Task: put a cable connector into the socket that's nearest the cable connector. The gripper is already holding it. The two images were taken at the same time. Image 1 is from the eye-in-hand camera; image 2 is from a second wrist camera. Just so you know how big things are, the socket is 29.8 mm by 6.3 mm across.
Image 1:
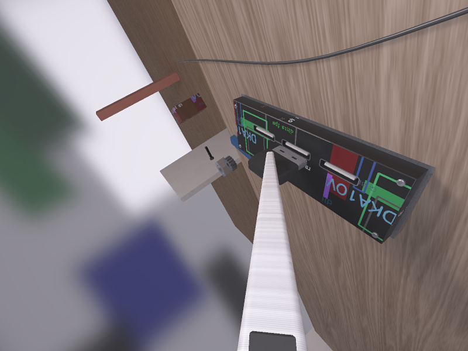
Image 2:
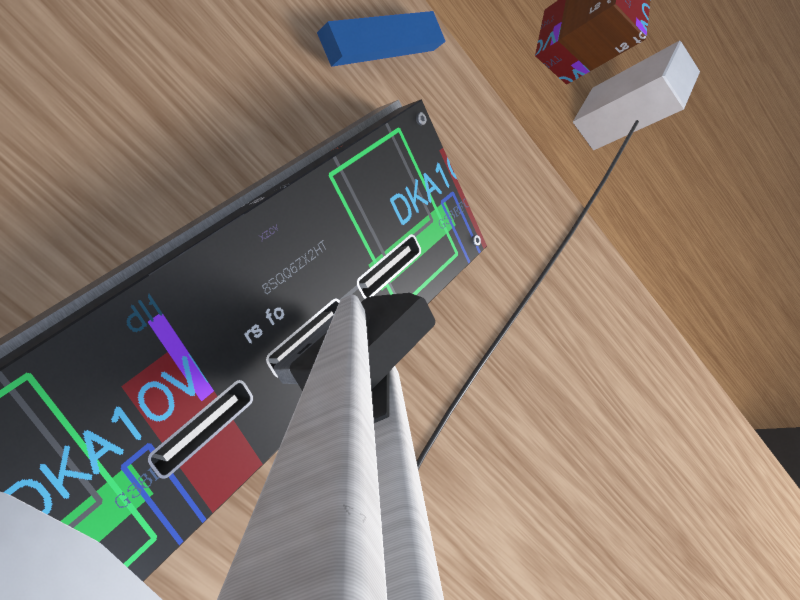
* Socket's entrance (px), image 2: [308, 336]
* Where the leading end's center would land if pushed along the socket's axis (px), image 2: [299, 344]
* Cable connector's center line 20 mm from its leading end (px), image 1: [273, 165]
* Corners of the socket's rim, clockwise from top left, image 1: [282, 139], [310, 153], [309, 160], [282, 145]
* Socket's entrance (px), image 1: [295, 149]
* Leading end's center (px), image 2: [314, 343]
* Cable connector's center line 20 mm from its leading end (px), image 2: [360, 343]
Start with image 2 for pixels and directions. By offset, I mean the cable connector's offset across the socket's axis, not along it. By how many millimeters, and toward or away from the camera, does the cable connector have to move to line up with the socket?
3 mm away from the camera.
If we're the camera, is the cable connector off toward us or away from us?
toward us
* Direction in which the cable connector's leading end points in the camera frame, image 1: [0.82, -0.44, 0.38]
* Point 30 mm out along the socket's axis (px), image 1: [267, 164]
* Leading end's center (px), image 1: [292, 154]
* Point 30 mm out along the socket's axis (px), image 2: [377, 334]
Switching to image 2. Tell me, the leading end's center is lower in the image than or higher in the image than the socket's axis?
Lower
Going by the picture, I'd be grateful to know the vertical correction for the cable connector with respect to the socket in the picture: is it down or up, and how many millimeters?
Up, 2 mm
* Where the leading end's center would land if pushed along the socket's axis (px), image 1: [298, 151]
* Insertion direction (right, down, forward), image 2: [-0.69, 0.06, 0.72]
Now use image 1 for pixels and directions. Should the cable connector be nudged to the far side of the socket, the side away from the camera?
Yes
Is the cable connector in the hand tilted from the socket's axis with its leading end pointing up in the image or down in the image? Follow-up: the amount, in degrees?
0 degrees
